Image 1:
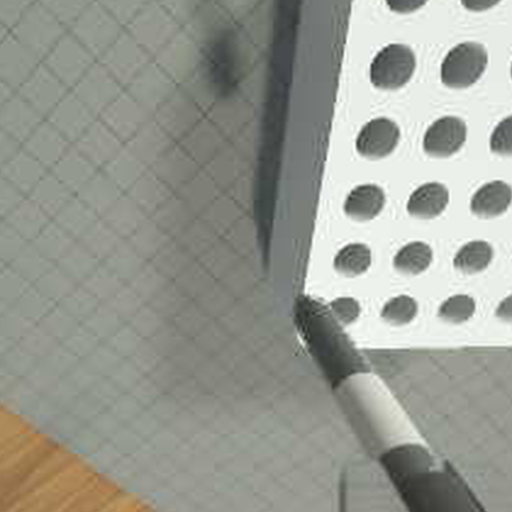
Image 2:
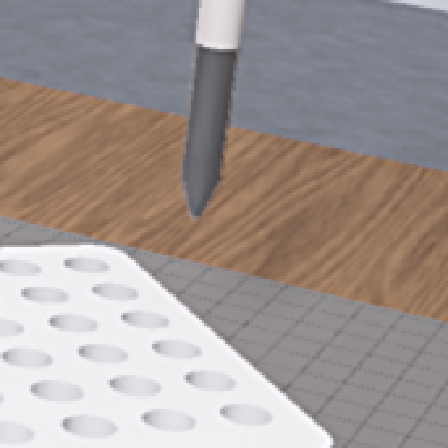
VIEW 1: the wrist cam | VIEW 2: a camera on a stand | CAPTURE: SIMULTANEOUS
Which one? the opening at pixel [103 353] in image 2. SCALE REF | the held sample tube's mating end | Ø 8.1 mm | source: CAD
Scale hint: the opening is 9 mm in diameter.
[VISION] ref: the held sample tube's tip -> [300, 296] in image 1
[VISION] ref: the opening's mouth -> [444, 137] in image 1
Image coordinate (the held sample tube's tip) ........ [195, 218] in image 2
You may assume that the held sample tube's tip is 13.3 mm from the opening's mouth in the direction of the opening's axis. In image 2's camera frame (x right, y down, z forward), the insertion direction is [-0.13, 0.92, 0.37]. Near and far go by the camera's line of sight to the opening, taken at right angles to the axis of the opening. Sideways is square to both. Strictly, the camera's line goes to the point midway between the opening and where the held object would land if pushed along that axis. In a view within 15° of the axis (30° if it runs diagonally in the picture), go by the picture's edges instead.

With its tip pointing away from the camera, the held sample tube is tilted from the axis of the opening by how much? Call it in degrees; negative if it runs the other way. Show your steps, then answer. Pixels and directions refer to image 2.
If it were straight, the held sample tube would be seen about 72° from end-on
It's seen about 72° from end-on
Its back end leans 72 - 72 = 0°
Answer: 0
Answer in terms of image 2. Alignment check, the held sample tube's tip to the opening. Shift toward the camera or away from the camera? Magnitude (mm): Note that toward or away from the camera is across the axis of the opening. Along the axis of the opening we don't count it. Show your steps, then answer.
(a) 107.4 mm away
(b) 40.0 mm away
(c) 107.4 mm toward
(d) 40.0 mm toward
Image 2: tip at [195, 218], opening at [103, 353]
Image 1: tip at [300, 296], opening at [444, 137]
Let g be the gap along the axis, d the offset away from image 2's camera, and s the offset to the right in image 2
s ≈ 13.4 mm
In image 2 it looks 27.2 mm out along the axis: 0.93 g + 0.38 d - 0.01 s = 27.2
In image 1 it looks 39.6 mm across the axis (down is positive): 1.0 d - 0.03 s = 39.6
Solving: g = 13.0 mm, d = 40.0 mm
Answer: d
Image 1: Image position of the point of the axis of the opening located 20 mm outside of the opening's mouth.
[500, 164]
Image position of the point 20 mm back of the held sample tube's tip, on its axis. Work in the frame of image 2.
[208, 116]
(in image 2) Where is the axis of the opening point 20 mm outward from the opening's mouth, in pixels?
[115, 244]
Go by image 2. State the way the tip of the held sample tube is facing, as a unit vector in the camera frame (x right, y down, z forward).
[-0.13, 0.92, 0.37]
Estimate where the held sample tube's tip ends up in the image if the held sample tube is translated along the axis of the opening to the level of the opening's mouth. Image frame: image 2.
[187, 284]
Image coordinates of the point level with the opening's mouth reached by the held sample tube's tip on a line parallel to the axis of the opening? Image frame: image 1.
[284, 270]
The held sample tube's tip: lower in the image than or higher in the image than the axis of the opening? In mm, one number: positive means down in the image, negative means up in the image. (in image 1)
+42.0
